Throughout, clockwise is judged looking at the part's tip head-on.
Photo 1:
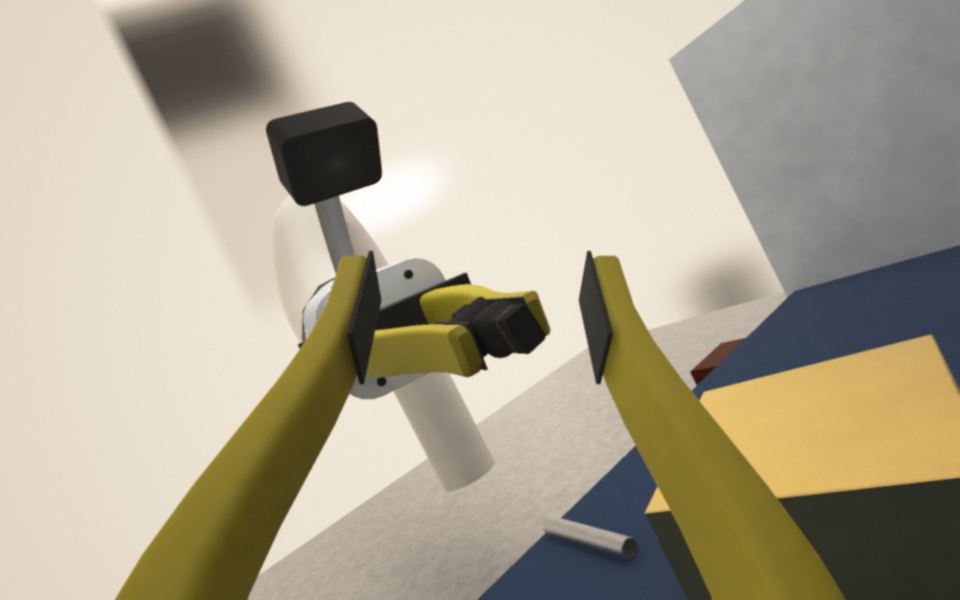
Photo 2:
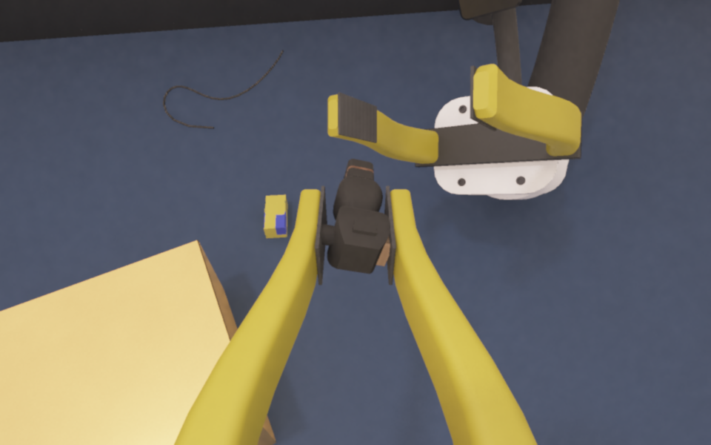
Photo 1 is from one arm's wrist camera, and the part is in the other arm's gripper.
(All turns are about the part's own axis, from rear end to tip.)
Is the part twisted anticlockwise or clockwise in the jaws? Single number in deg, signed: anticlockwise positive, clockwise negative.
14
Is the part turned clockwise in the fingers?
No
